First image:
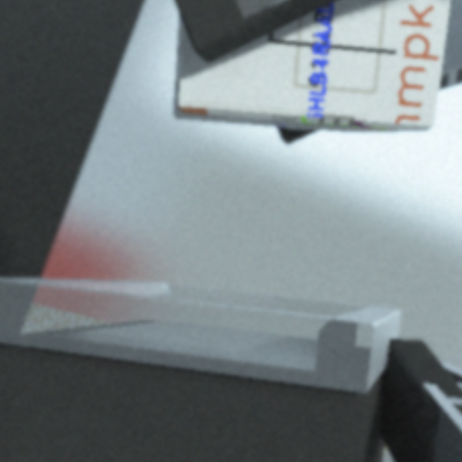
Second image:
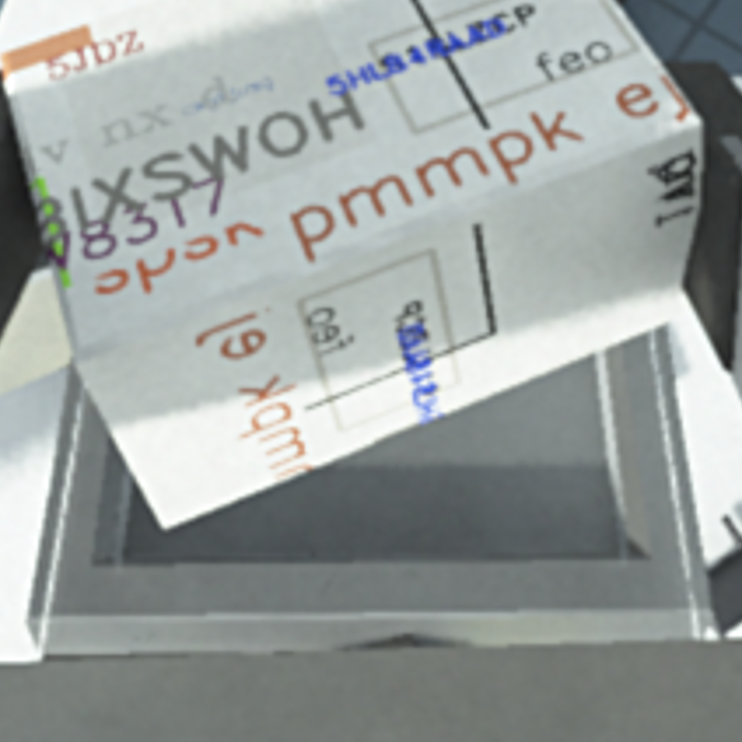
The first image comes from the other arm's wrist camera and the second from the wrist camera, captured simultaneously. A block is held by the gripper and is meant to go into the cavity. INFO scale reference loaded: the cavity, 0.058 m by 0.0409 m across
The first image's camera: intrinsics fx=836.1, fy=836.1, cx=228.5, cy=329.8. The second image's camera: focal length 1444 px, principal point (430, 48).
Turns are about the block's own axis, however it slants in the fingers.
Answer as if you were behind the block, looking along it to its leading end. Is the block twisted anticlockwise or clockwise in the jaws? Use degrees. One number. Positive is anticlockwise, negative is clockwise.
18.6

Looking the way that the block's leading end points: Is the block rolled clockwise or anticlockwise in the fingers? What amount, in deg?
Anticlockwise, 18.6°
